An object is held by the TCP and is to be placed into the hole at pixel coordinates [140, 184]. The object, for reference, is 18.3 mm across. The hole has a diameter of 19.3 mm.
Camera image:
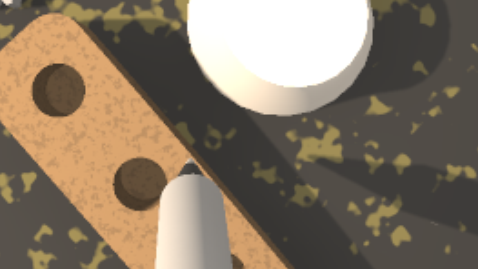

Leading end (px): x=190, y=160
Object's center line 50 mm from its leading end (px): x=192, y=217
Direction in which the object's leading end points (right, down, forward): [0.00, -0.43, 0.90]
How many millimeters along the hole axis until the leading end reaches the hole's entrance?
Hard to tell from nearly end-on: probably 3 to 31 mm. A side view would settle it.
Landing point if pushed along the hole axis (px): x=190, y=157
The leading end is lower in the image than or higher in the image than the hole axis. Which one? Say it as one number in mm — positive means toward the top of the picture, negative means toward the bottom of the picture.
10
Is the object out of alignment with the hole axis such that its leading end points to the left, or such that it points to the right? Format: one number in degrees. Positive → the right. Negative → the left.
-1
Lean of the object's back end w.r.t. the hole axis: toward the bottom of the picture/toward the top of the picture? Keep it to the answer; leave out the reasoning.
Down
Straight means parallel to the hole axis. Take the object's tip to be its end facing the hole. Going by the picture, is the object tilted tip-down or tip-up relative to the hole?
tip-up
